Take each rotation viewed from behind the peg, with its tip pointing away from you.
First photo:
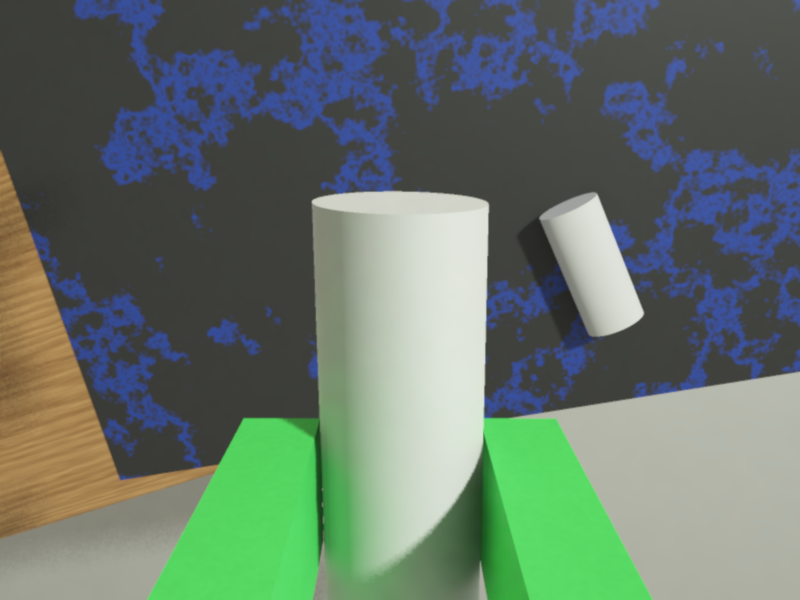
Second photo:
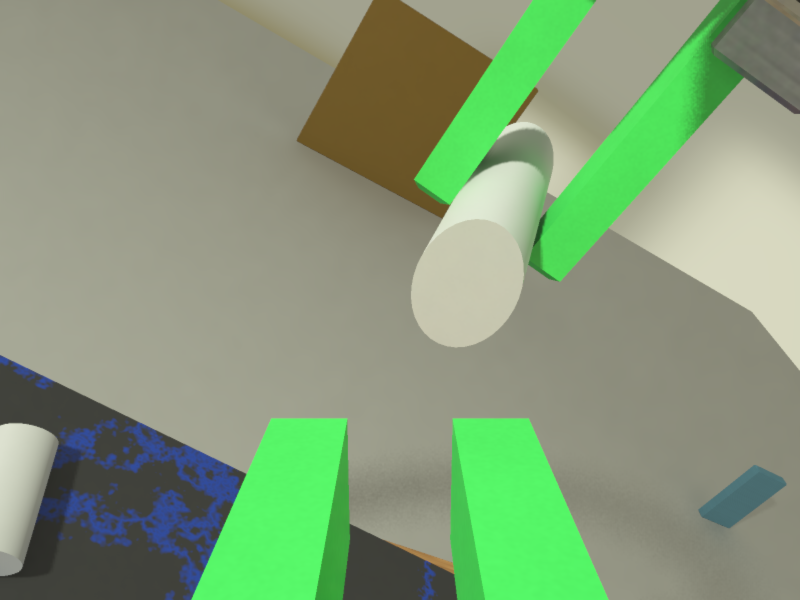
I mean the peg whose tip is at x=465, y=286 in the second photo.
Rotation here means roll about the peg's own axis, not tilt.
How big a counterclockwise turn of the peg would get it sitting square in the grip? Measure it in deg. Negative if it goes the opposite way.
12
